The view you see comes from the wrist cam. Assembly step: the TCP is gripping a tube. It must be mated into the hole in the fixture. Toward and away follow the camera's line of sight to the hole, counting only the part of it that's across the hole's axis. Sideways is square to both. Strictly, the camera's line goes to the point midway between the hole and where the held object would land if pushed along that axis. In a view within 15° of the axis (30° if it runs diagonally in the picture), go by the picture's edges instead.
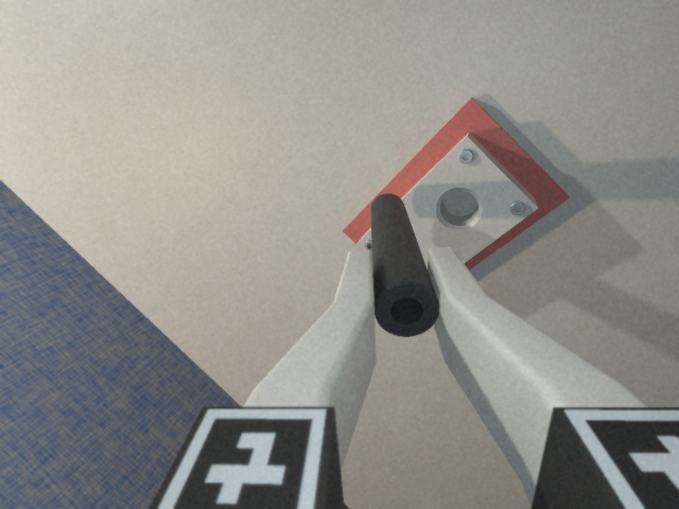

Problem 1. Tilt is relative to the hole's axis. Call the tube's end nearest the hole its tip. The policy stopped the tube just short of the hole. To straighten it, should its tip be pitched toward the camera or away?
Its tip should be pitched toward the camera.
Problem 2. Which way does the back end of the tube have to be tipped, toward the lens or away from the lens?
Away from the lens
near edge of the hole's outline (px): (468, 193)
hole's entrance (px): (458, 209)
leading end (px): (387, 210)
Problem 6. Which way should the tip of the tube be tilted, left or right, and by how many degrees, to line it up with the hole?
Right, 14.9 degrees
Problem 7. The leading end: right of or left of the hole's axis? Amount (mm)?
27 mm left
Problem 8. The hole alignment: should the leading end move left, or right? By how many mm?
27 mm right
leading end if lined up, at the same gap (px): (456, 217)
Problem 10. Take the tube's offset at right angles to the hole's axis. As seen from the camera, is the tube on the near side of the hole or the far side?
far
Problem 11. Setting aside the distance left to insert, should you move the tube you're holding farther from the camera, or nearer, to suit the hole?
Nearer
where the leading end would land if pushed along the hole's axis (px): (393, 203)
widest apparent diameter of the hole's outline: 39 px
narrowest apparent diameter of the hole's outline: 35 px
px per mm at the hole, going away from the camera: 2.2
